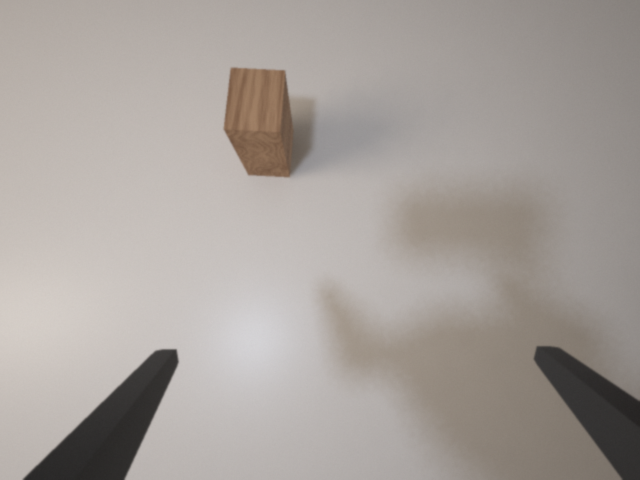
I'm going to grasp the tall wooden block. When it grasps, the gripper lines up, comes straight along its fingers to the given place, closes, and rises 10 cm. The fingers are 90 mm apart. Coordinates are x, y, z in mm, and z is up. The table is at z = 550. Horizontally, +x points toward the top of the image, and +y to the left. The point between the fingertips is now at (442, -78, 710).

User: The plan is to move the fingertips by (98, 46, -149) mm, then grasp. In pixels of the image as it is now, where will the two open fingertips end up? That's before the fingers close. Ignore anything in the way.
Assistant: (207, 186) and (330, 185)

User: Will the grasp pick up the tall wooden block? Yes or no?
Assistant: No

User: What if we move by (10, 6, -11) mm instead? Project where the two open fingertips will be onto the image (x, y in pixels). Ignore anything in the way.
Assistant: (174, 312) and (487, 309)

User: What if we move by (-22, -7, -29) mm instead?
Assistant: (230, 412) and (508, 410)
